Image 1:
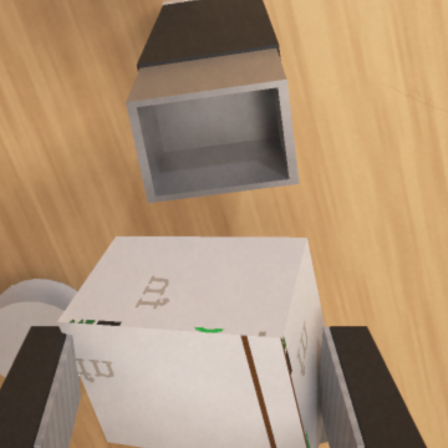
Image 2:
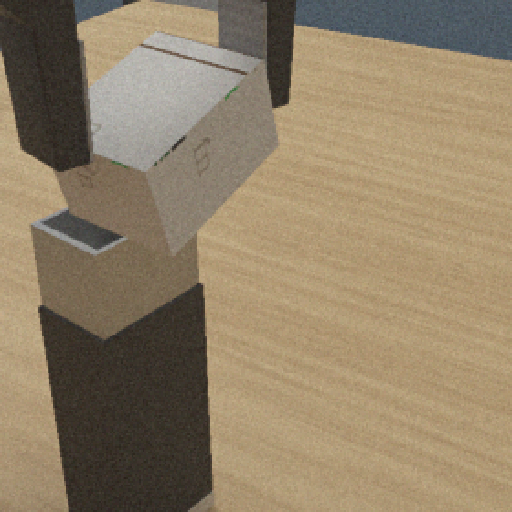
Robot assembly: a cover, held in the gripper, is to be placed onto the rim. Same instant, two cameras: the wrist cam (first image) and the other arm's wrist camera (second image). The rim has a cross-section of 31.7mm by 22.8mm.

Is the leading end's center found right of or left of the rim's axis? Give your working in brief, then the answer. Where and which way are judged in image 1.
Leading end at [222, 296], rim at [214, 144]
Gap along the axis ≈ 16.6 mm
Pushed straight on, it lands at [222, 244]
Its miss has a component of 7.8 px right
Scale that way ≈ 4.82 px/mm
Offset = 7.8 / 4.82 = 1.6 mm
=> right
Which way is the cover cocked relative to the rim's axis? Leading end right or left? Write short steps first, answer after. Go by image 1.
Leading end at [222, 296]
20 mm back along its center line: [188, 385]
If it were straight, that would be at [223, 380]
The difference has a component of 35.7 px left
At about 6.33 px/mm, that's 35.7 / 6.33 = 5.6 mm
Its tail end leans asin(5.6 / 20) = 16° that way, so its leading end points right
=> right
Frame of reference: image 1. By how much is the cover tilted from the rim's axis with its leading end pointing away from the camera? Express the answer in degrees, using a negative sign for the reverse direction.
-6
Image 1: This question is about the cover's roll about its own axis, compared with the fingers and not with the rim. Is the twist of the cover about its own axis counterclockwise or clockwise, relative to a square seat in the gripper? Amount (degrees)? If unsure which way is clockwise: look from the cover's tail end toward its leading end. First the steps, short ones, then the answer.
Across its leading end, its midline runs from [136, 292] to [320, 300]
Square in the fingers, that would run from [132, 274] to [321, 319]
So it's rolled about 14° counterclockwise
=> 14 degrees counterclockwise
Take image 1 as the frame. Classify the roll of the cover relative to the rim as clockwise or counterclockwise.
counterclockwise
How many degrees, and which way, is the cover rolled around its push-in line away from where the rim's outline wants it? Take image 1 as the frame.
4° counterclockwise.
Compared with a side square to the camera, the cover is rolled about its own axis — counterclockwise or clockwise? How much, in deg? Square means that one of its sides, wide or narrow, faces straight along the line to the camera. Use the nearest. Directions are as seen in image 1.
28 degrees counterclockwise
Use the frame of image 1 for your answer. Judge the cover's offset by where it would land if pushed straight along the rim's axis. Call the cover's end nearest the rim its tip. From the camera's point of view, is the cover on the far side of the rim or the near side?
The far side
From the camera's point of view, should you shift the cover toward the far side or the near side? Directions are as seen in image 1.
The near side
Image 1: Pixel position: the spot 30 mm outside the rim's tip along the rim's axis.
[213, 226]
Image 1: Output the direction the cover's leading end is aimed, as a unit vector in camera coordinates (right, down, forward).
[0.31, -0.43, 0.85]
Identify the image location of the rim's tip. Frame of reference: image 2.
[114, 213]
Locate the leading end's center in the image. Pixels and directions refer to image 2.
[176, 180]
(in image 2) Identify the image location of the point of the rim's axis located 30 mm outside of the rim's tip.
[102, 92]
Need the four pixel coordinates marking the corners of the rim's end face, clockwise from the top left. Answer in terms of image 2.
[29, 224], [130, 177], [195, 203], [95, 255]
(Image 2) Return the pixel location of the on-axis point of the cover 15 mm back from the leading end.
[160, 124]
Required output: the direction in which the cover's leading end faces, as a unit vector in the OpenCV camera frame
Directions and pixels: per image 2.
[0.18, 0.70, 0.69]
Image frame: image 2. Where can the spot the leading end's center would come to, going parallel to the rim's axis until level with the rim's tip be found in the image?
[180, 248]
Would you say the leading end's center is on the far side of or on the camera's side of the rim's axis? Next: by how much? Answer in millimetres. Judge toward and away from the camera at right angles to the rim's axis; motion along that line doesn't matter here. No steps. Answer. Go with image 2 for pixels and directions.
19.0 mm to the camera's side
